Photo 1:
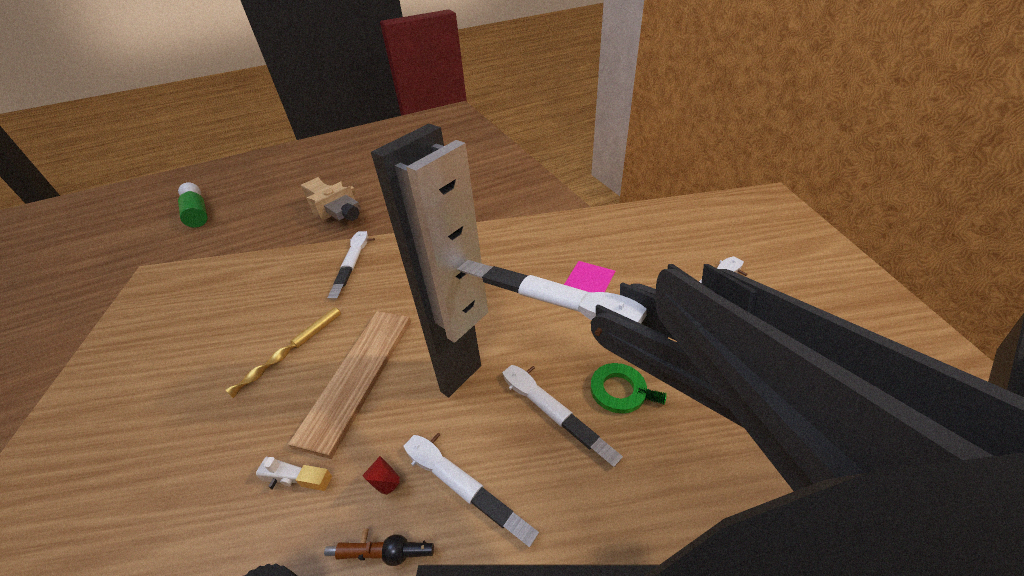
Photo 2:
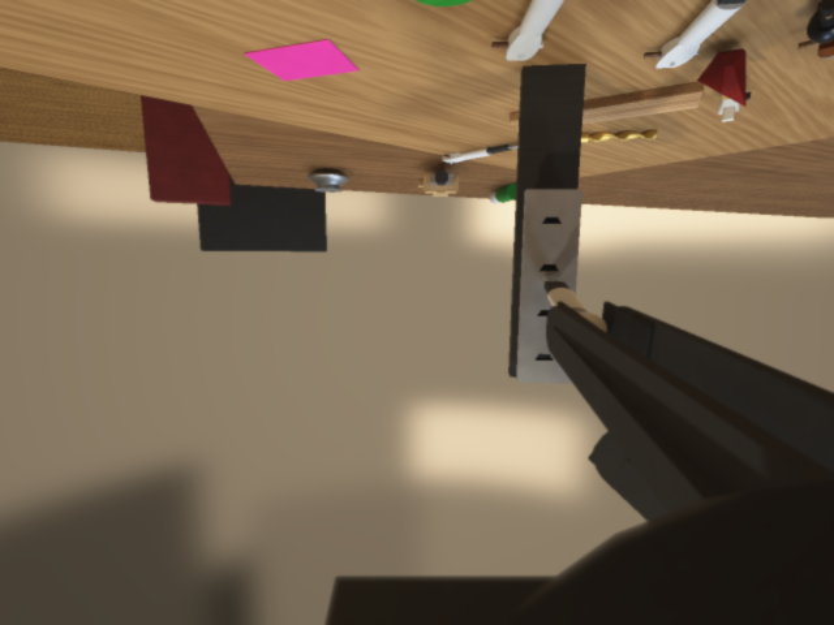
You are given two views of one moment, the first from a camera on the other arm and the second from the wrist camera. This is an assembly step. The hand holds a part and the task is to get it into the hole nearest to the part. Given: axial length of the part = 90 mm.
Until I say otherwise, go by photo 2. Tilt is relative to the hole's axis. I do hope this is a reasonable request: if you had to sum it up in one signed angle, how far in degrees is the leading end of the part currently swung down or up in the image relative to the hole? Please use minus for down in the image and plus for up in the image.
+9°

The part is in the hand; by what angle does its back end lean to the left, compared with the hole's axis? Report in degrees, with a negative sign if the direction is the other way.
+4

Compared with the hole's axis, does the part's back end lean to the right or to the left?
left

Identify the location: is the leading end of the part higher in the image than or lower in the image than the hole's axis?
lower

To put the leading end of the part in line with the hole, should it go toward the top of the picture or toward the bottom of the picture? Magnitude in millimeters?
5.0 mm up
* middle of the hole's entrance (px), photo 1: (463, 273)
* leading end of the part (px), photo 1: (462, 266)
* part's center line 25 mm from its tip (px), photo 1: (503, 278)
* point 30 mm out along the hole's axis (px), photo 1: (510, 298)
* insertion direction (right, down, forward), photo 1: [-0.77, -0.39, 0.50]
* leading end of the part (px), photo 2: (549, 277)
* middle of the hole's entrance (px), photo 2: (549, 267)
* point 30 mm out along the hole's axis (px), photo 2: (564, 269)
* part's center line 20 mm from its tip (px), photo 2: (555, 286)
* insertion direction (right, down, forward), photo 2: [0.09, -0.16, 0.98]
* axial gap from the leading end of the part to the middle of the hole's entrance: 0.8 mm
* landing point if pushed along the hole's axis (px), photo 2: (548, 277)
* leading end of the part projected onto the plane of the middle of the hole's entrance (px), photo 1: (461, 265)

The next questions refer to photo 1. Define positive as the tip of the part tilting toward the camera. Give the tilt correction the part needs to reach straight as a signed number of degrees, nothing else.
5

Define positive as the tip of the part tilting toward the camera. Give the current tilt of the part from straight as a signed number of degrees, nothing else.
-5
